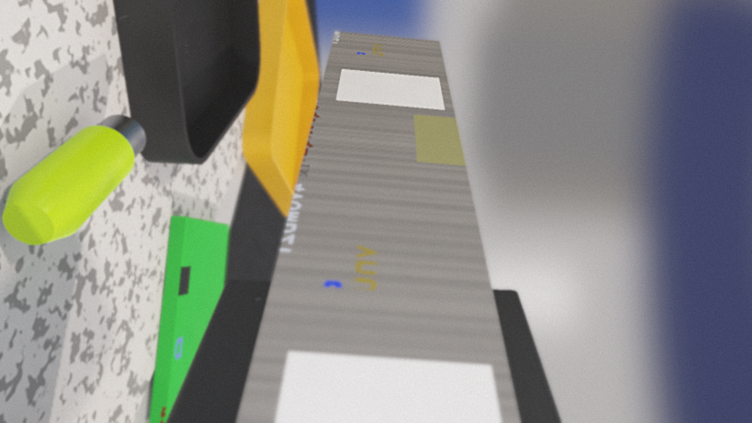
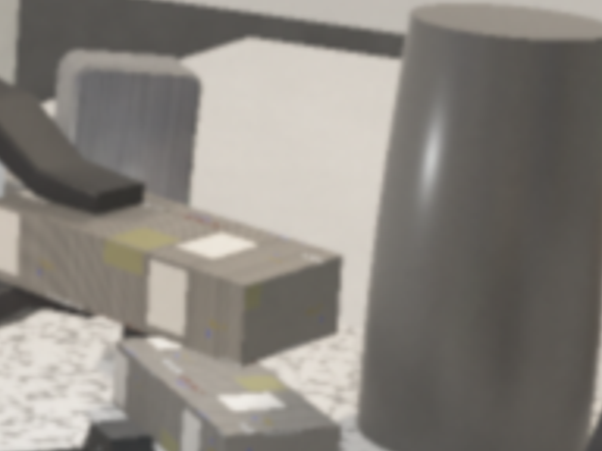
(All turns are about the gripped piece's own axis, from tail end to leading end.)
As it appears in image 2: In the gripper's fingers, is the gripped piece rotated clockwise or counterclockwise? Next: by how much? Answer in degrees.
3 degrees counterclockwise
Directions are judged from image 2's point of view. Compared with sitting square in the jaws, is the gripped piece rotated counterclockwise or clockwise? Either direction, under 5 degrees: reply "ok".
ok
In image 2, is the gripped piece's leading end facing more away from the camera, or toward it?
Toward
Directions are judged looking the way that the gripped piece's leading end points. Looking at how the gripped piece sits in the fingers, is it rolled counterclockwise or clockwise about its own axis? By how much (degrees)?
3 degrees clockwise
